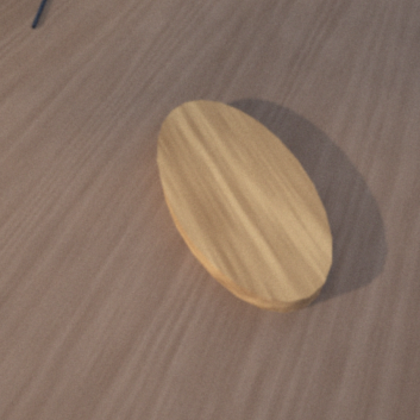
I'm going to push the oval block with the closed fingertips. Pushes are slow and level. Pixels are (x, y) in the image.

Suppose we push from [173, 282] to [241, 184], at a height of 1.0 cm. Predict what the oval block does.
It slides along with almost no turn.
